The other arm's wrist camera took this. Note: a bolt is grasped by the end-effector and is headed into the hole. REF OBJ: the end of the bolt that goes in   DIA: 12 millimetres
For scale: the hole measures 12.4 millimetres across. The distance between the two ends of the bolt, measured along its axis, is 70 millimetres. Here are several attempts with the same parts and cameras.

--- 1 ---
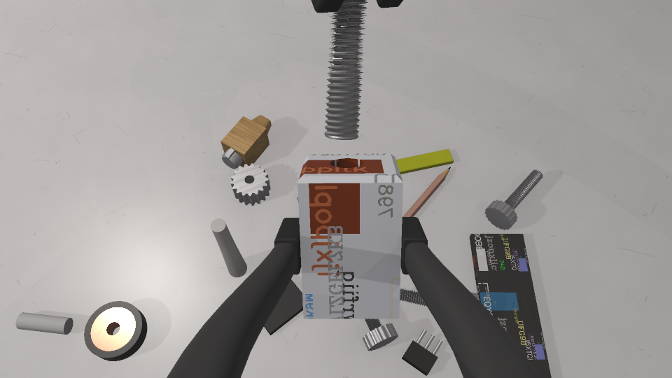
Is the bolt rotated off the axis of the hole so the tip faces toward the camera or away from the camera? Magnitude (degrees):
Toward, 2°
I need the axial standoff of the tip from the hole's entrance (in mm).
11 mm

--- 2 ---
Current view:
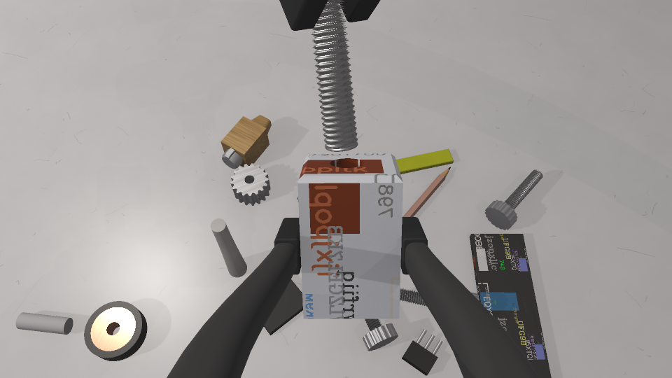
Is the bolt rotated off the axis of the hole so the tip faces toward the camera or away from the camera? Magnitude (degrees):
Away, 2°
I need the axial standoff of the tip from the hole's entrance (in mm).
6 mm

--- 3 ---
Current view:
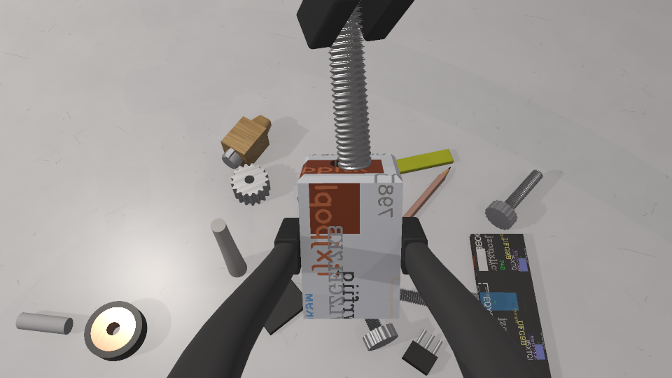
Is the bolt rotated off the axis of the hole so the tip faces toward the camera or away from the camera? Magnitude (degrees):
Away, 2°
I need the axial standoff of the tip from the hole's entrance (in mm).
1 mm

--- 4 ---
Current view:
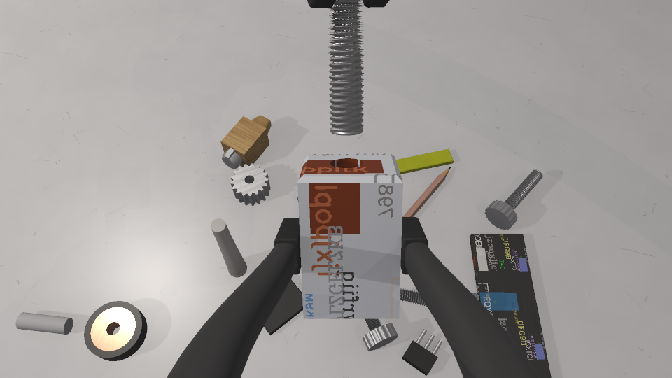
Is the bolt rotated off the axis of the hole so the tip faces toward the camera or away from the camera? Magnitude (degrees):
0°
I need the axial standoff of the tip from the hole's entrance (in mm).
11 mm

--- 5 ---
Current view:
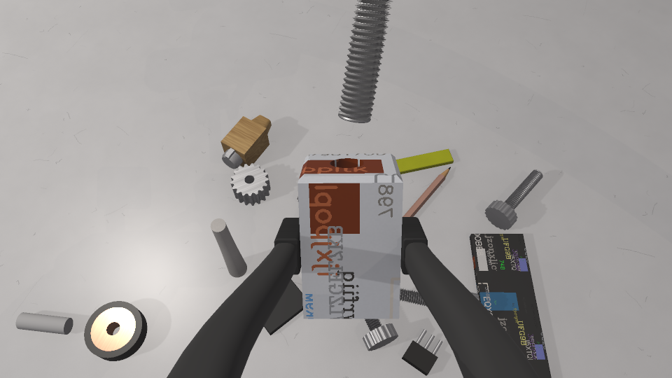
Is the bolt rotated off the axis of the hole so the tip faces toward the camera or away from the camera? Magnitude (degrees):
Away, 4°
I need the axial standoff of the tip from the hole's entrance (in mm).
16 mm

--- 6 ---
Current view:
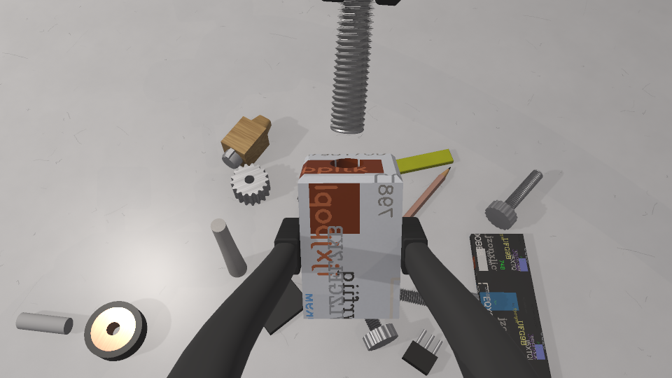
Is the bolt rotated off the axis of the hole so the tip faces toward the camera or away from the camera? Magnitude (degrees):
Away, 2°
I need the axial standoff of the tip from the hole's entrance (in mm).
13 mm

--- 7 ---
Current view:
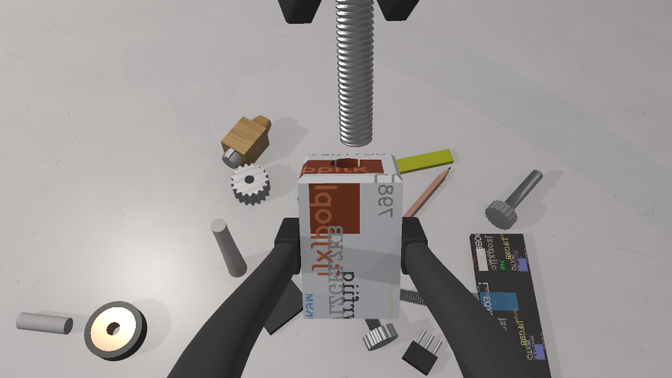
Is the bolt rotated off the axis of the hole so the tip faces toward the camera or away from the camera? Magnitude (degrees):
Away, 16°
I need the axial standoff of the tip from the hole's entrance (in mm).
8 mm

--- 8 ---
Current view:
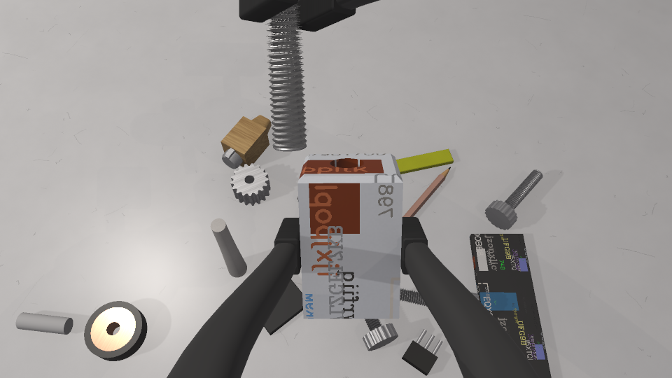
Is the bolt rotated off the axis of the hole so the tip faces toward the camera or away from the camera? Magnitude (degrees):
0°
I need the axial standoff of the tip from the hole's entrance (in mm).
7 mm
